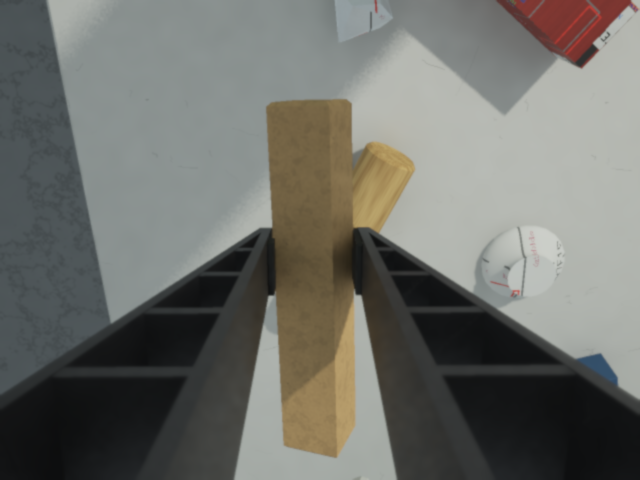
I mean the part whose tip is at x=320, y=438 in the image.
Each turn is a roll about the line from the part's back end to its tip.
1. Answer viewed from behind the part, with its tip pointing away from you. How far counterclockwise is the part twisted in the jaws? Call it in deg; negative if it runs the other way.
-22

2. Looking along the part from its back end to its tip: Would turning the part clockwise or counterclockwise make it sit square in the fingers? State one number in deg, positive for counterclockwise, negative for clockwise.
22

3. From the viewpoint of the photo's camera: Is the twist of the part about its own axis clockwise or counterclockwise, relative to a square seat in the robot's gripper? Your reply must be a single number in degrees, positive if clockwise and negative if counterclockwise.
22
